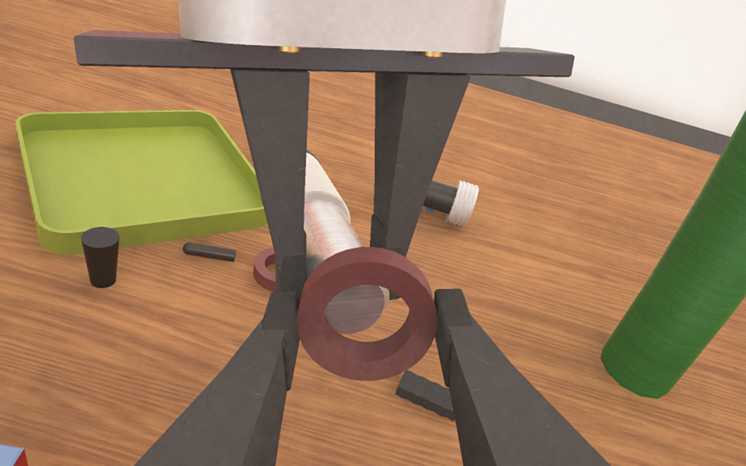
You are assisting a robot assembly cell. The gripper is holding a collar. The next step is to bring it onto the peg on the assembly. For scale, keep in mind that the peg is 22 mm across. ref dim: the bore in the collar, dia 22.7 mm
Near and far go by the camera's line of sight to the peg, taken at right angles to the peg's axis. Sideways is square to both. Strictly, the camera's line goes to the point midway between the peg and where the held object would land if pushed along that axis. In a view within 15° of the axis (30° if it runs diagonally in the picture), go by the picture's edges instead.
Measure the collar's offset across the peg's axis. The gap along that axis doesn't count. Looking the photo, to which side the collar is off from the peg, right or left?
Right
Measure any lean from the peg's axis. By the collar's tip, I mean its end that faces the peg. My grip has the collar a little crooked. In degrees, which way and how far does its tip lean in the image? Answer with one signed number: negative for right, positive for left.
-13.6°
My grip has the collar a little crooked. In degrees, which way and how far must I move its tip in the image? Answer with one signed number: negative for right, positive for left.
13.6°
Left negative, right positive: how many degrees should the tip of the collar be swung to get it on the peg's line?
-13.6°
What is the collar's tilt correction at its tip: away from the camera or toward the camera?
The tip needs 8.6° toward the camera.
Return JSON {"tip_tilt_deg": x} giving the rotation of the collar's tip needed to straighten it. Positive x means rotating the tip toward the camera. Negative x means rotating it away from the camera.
{"tip_tilt_deg": 8.6}
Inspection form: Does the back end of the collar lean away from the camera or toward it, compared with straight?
The back end leans 8.6° toward the camera.
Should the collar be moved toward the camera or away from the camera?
away from the camera
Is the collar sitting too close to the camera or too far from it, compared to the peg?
Too close
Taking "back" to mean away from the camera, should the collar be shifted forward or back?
back
